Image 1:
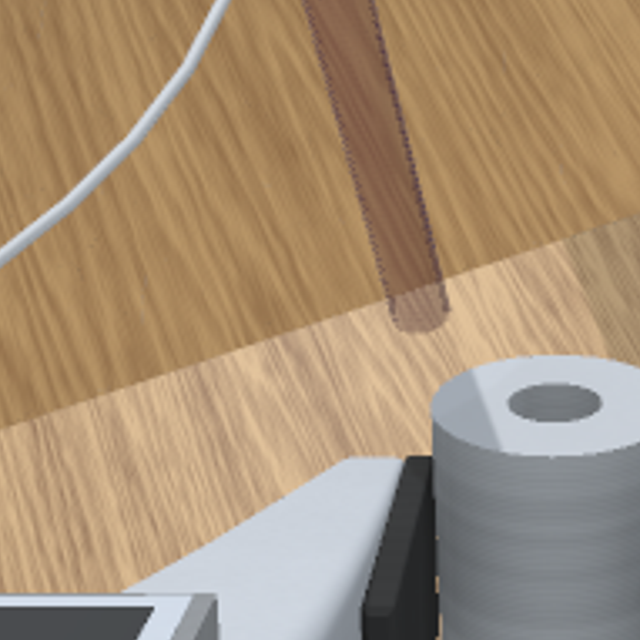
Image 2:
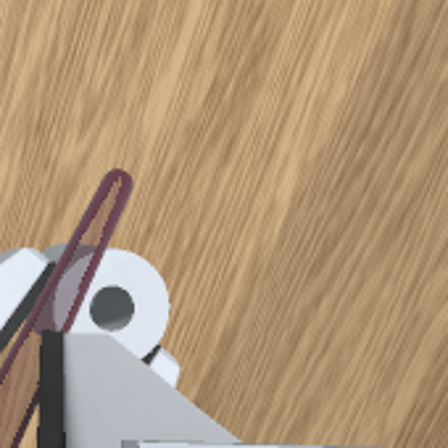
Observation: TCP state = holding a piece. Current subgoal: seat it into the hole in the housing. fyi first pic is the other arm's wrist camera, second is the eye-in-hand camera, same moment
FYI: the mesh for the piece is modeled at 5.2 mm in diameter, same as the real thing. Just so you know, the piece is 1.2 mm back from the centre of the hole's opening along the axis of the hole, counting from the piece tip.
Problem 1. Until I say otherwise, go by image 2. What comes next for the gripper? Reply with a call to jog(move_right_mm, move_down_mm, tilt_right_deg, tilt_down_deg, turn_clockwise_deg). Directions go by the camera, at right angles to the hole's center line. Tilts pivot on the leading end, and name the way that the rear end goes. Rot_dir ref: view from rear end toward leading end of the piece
jog(-0.6, 20.6, 19, -14, 0)
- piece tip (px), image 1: (420, 313)
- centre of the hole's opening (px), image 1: (554, 402)
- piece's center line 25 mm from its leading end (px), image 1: (360, 85)
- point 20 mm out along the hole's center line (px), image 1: (552, 162)
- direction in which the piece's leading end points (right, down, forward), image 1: [0.09, 0.66, 0.75]
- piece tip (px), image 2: (117, 184)
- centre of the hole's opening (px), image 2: (112, 308)
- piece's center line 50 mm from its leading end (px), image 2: (74, 271)
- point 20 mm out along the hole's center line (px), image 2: (141, 318)
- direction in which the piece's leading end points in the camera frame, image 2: [0.15, -0.34, 0.93]
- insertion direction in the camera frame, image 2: [-0.19, -0.11, 0.98]
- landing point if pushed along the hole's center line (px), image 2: (115, 184)
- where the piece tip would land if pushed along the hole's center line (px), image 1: (421, 325)
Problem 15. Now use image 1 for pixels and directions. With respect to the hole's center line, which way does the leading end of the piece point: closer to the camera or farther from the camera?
farther
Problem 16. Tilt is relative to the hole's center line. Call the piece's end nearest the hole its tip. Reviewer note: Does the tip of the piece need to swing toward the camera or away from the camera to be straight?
The tip needs to swing 23° toward the camera.
